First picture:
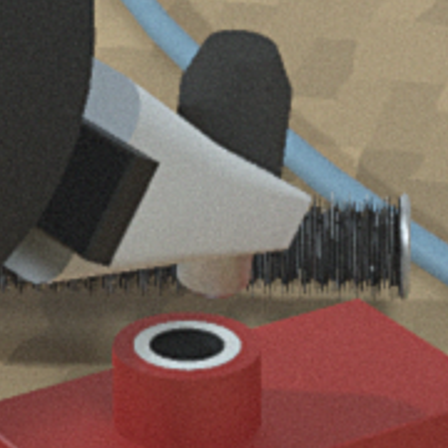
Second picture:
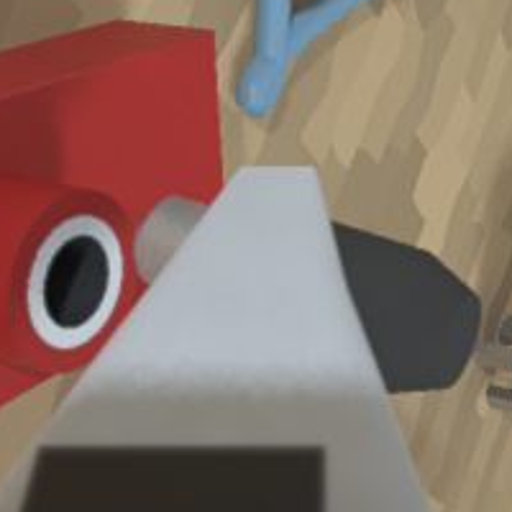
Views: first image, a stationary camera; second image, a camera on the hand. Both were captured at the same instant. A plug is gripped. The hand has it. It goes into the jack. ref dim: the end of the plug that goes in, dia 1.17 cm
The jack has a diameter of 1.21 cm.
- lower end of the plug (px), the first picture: [211, 285]
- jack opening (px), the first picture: [187, 344]
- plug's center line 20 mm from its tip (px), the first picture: [225, 176]
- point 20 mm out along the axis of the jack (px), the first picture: [187, 229]
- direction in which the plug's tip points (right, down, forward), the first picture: [-0.07, 0.88, 0.48]
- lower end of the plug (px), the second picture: [153, 236]
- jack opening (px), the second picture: [77, 282]
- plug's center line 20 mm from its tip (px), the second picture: [288, 282]
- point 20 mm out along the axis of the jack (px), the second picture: [204, 313]
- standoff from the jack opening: 7 mm
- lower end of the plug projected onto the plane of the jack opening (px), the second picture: [114, 228]
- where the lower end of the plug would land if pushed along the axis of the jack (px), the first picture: [211, 322]

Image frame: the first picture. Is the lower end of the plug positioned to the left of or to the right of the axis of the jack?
right

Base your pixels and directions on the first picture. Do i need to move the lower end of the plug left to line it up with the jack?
yes

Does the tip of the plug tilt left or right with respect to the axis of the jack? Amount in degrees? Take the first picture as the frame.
6 degrees left

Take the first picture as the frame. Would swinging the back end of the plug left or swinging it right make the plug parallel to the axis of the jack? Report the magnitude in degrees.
6 degrees left

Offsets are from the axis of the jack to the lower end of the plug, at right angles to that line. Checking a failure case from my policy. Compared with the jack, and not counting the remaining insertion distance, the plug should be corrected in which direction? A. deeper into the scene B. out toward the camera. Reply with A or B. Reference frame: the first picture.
B

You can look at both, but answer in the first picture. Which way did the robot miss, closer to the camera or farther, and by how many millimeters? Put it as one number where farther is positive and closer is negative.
+8 mm

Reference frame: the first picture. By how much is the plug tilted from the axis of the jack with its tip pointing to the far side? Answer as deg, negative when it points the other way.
5

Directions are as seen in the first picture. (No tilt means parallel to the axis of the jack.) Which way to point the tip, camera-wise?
Toward the camera.

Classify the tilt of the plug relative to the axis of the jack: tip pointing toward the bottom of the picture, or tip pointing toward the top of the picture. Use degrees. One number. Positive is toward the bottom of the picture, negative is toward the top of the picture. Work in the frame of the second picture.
-6

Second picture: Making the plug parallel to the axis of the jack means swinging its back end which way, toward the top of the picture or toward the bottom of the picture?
up

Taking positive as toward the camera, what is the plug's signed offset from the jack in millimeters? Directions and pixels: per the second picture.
-5 mm

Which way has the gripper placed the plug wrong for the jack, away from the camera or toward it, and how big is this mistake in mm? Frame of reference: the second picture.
Away from the camera, 5 mm.
